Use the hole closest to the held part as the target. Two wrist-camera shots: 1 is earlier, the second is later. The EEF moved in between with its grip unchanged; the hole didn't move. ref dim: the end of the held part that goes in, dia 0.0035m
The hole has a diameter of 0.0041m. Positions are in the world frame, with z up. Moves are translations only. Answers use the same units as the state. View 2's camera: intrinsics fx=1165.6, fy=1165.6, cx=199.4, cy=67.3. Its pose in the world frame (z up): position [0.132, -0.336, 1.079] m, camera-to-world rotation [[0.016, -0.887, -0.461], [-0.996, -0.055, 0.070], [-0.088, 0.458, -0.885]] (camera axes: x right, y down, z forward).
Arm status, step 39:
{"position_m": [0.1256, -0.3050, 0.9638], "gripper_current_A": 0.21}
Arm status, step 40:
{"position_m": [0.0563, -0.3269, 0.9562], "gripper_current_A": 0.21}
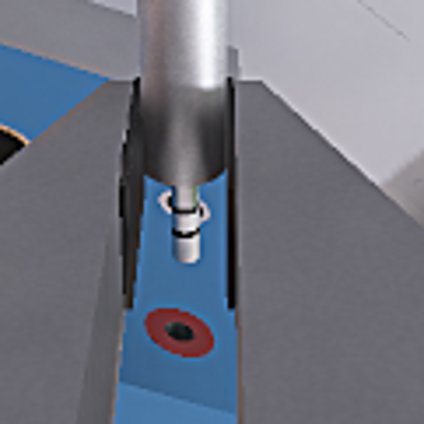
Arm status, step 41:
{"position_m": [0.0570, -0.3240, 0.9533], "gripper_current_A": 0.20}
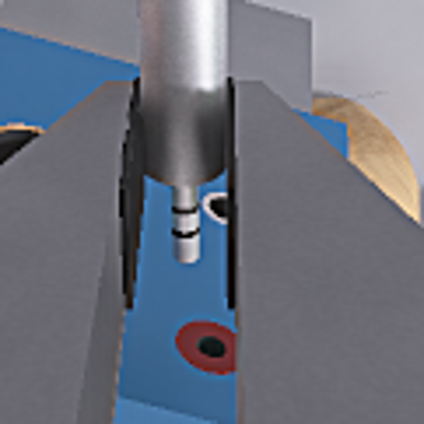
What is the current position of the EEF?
[0.0570, -0.3240, 0.9533]

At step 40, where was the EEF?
[0.0563, -0.3269, 0.9562]
